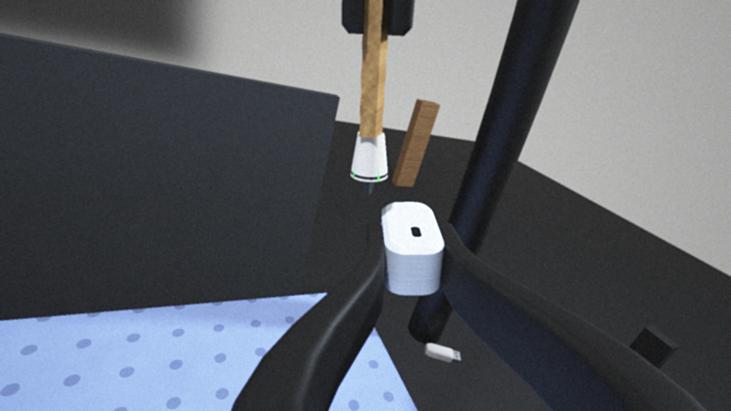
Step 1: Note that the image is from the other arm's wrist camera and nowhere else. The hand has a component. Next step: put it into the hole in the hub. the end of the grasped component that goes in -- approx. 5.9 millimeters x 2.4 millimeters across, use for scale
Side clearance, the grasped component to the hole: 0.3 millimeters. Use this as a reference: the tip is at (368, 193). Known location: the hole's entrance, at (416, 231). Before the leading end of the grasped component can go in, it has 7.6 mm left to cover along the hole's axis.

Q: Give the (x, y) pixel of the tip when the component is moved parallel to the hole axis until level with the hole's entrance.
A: (368, 214)

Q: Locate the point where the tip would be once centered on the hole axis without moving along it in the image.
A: (417, 209)

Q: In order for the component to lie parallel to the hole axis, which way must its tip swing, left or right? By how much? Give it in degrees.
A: 2.7° right

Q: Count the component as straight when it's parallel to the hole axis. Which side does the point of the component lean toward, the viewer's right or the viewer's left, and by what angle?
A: The viewer's left, 2.7°

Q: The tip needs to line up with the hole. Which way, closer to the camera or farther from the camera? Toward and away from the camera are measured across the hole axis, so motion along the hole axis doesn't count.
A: closer

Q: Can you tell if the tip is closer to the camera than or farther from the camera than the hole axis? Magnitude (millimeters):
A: 10 mm farther

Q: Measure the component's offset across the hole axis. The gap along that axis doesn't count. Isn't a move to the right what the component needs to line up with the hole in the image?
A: Yes

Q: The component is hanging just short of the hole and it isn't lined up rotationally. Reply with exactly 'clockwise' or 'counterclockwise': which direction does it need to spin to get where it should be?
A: counterclockwise

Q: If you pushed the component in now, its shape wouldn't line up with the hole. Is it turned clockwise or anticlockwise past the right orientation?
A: It's turned clockwise past it.

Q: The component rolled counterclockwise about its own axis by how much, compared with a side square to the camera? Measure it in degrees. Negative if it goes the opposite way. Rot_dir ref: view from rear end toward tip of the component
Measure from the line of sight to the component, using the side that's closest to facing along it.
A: -12.8
